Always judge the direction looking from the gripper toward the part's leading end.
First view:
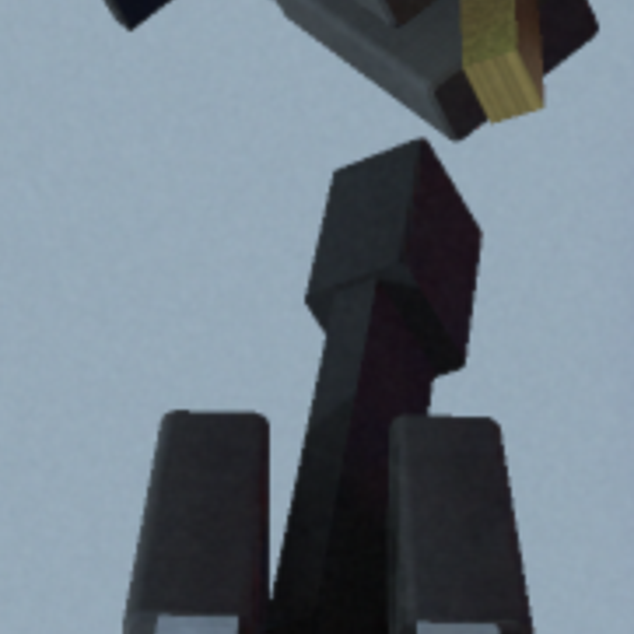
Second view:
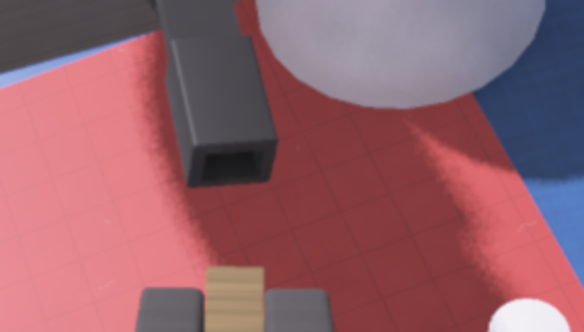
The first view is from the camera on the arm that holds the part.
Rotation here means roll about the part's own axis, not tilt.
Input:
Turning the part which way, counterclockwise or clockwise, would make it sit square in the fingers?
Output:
Clockwise

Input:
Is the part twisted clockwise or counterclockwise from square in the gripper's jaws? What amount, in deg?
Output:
29° counterclockwise
